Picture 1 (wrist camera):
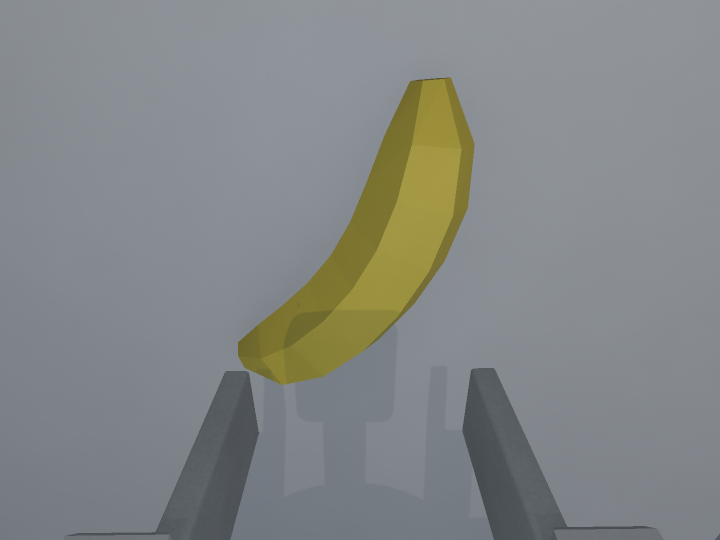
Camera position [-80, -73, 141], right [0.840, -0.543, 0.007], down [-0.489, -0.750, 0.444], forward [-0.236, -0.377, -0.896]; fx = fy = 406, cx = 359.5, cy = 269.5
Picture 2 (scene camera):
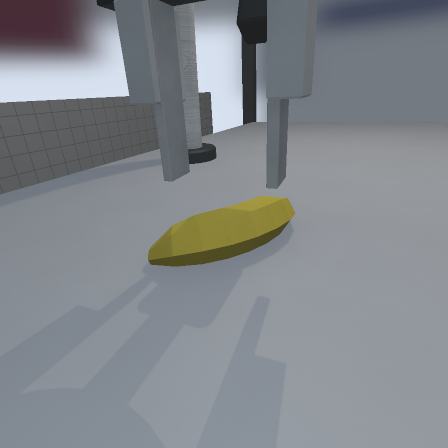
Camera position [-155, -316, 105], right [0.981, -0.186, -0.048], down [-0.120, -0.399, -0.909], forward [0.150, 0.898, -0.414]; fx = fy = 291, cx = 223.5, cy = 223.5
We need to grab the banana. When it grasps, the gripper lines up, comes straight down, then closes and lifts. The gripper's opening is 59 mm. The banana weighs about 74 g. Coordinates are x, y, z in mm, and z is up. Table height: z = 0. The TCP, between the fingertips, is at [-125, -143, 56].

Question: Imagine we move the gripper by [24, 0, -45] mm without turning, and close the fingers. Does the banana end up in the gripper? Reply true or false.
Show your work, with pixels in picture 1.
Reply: Open fingertips: [332, 284] and [494, 283]
Their height above the table: 10 mm
Way in: a finger hits the banana at [328, 315].
Answer: false
